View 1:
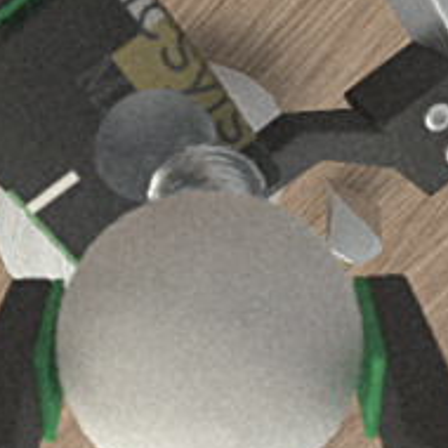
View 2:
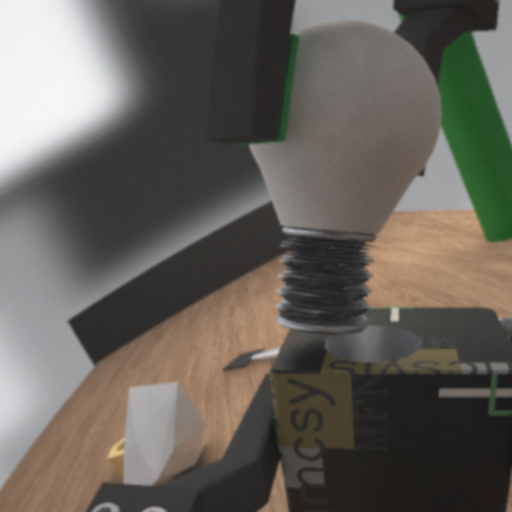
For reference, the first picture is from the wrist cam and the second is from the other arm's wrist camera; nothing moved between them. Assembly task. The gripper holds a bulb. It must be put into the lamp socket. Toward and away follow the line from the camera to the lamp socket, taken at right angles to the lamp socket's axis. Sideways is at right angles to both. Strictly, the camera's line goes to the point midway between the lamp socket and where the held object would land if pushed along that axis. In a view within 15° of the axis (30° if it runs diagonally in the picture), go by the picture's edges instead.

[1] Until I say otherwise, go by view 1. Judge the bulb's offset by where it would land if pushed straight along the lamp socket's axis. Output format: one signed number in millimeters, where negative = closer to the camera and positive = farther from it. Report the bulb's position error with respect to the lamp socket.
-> 8
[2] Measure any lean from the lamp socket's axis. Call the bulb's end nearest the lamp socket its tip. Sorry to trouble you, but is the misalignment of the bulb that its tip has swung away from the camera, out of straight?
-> Yes
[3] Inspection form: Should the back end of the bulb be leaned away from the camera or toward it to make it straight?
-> The back end should be leaned 4.2° away from the camera.
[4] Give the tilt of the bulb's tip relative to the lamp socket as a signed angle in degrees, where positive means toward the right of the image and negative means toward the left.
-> +10.7°
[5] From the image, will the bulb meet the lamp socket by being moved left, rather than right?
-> Yes
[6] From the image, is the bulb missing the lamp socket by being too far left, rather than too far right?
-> No
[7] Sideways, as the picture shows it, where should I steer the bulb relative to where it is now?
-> Further left
